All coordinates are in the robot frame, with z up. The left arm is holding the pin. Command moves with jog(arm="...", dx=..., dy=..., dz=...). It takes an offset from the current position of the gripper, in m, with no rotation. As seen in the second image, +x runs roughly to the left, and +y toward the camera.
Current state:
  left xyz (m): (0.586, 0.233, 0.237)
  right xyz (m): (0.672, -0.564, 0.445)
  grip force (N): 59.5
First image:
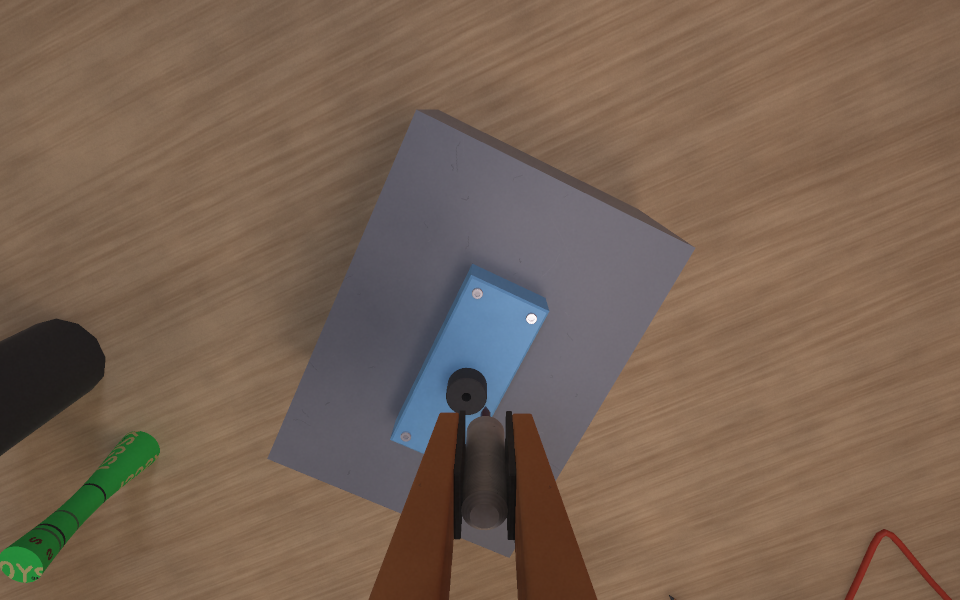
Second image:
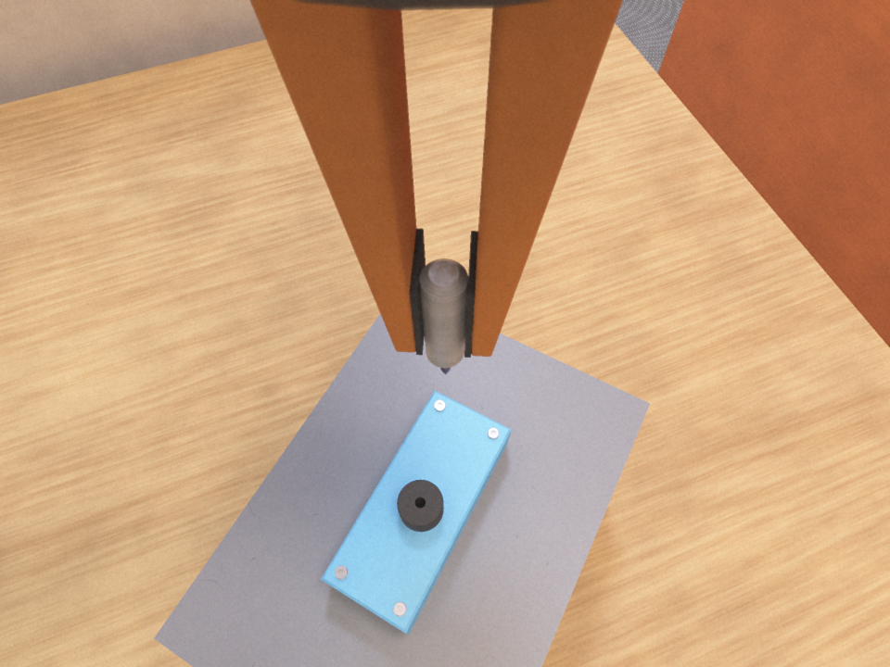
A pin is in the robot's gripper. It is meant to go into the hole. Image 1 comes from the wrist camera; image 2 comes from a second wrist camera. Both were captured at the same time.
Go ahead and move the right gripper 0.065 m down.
jog(arm="right", dx=0.000, dy=0.000, dz=-0.065)
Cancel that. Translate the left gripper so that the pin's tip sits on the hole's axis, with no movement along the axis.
jog(arm="left", dx=0.009, dy=0.025, dz=0.000)
